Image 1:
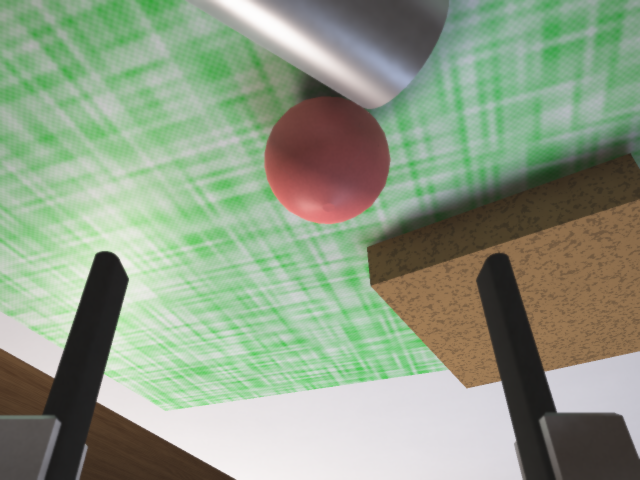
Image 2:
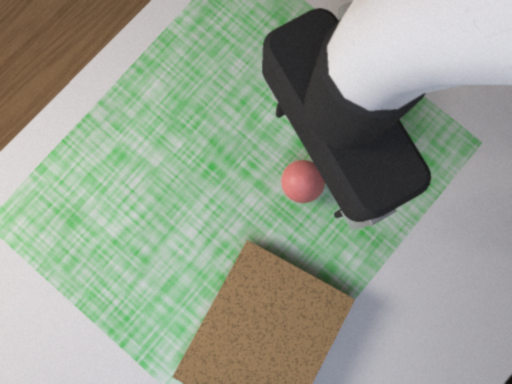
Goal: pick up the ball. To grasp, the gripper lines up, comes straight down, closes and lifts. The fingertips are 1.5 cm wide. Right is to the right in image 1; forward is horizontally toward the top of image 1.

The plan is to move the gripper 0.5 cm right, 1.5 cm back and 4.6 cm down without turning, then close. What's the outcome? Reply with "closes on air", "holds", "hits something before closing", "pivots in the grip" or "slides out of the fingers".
holds

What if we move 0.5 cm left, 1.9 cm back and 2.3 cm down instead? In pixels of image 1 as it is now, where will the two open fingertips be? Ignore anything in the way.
(142, 243) and (434, 244)

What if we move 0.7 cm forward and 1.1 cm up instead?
(105, 289) and (497, 290)

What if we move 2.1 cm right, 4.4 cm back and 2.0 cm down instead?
(235, 292) and (496, 292)

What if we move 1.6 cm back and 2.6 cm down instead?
(158, 230) and (450, 232)

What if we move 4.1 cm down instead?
(154, 159) and (452, 162)

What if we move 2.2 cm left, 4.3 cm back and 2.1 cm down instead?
(111, 290) and (375, 291)

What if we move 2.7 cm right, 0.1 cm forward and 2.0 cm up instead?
(217, 334) and (609, 334)
